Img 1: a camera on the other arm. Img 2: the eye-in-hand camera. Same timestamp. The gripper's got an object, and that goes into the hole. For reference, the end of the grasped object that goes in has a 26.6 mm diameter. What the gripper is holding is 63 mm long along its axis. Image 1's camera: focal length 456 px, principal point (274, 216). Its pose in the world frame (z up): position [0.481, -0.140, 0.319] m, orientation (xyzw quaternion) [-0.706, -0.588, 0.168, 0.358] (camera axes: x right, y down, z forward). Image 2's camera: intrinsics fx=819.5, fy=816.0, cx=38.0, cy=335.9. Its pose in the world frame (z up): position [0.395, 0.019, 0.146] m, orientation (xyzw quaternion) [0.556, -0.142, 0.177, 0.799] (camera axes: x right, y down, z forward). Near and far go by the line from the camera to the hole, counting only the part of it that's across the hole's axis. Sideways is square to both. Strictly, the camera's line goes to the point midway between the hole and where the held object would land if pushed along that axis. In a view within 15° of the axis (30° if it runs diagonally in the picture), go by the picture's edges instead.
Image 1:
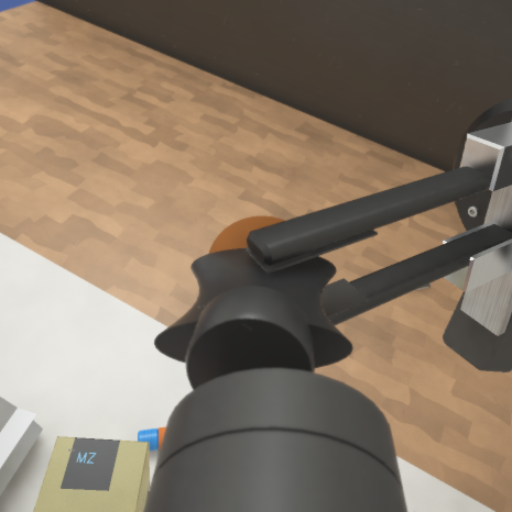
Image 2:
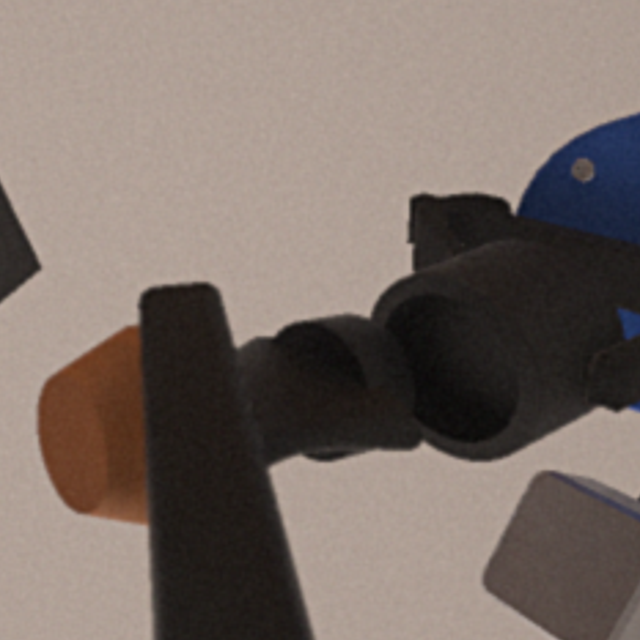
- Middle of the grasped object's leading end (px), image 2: (358, 381)
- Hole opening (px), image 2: (444, 368)
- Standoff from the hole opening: 15.7 mm
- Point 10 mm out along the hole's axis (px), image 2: (406, 386)

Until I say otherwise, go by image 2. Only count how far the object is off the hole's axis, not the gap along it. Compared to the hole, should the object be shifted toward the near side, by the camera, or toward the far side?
Toward the near side, 4.4 mm.

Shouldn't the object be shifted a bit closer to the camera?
Yes

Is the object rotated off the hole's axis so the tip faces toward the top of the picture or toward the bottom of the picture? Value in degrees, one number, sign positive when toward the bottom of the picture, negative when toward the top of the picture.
8

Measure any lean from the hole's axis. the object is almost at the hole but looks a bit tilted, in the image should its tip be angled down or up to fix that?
its tip should be angled up.
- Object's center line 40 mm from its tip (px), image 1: (261, 281)
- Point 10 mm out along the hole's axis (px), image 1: (279, 395)
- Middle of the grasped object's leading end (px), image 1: (249, 372)
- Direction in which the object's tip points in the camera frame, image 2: [0.89, -0.13, 0.44]
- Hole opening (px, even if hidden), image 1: (278, 444)
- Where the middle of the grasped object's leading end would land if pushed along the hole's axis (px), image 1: (241, 445)
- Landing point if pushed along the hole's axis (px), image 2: (416, 355)

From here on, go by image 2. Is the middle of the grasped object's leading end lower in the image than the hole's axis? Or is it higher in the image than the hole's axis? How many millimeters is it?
Higher, 4.6 mm
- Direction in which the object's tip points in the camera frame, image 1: [-0.04, 0.32, -0.95]
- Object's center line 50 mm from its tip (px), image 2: (139, 428)

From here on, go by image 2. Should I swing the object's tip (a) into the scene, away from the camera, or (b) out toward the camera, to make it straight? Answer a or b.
b

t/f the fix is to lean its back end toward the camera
false

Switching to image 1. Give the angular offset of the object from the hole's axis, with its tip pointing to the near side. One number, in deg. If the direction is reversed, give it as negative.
11

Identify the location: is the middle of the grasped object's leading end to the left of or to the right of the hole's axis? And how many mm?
Left, 6.3 mm

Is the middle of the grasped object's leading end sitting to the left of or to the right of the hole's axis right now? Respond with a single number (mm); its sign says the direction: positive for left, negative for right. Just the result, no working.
6.3
